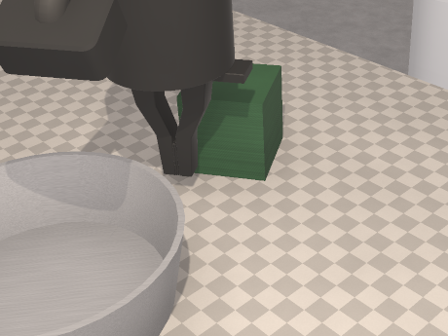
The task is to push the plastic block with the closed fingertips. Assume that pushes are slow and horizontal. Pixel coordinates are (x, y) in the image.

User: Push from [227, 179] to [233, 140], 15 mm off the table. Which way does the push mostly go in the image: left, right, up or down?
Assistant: up

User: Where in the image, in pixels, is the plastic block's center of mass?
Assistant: [233, 118]

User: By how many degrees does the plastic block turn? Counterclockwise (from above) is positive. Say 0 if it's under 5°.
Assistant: 0
